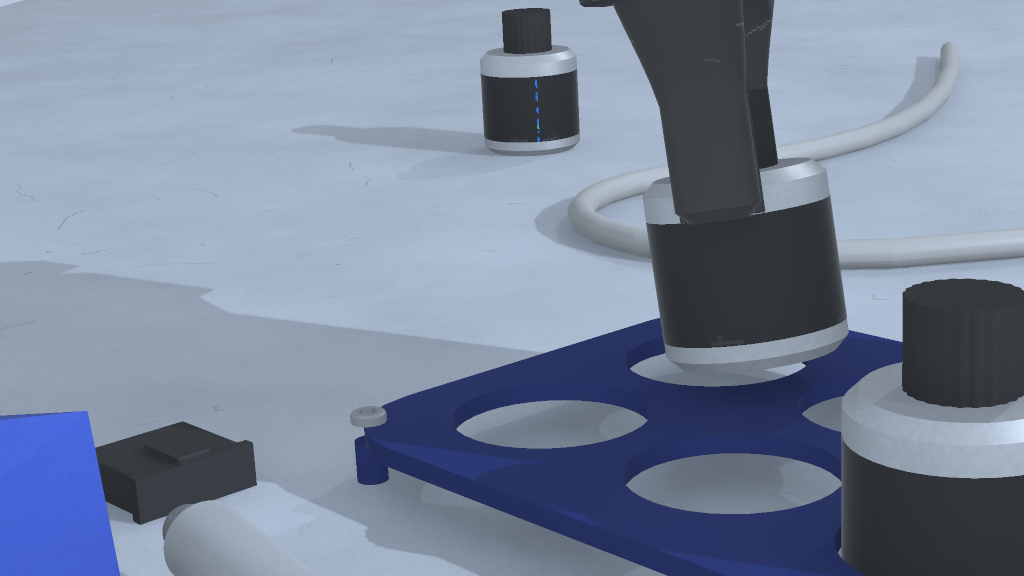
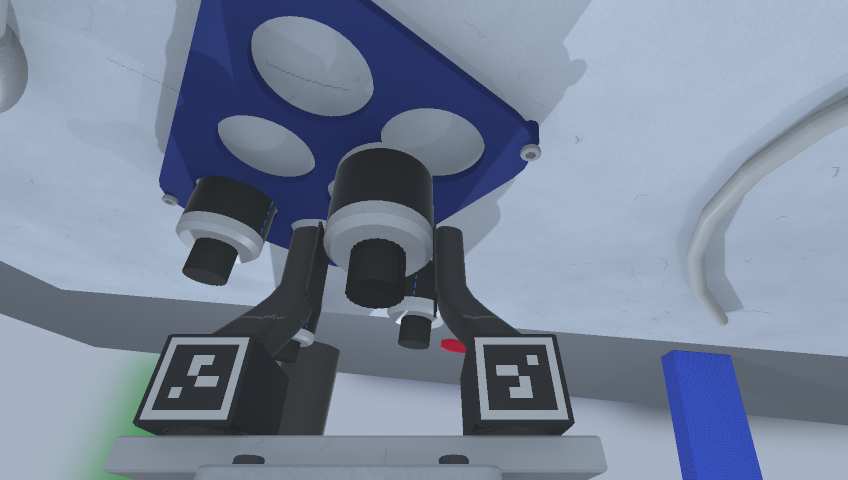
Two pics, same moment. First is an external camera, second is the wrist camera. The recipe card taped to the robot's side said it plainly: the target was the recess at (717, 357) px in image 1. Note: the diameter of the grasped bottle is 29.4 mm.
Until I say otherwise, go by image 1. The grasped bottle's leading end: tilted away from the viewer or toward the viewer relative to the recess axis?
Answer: Toward

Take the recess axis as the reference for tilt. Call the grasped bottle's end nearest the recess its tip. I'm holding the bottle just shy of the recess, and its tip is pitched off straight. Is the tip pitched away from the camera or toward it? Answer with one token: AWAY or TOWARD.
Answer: TOWARD

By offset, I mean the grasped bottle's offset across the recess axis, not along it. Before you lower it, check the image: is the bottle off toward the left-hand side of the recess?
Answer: No
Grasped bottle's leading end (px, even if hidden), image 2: (385, 175)
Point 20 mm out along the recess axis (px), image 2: (423, 204)
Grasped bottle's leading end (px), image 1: (758, 355)
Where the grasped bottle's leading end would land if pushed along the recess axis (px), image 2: (387, 164)
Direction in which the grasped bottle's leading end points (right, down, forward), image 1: [0.16, 0.98, 0.12]
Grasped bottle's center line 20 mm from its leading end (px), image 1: (740, 233)

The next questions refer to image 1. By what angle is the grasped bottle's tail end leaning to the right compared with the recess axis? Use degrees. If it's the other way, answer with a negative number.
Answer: -7.0
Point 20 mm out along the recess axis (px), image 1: (714, 243)
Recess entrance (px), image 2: (431, 149)

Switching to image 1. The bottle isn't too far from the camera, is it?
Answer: No, it isn't.
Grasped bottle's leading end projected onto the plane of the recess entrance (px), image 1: (758, 383)
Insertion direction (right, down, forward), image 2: [0.11, -0.86, 0.50]
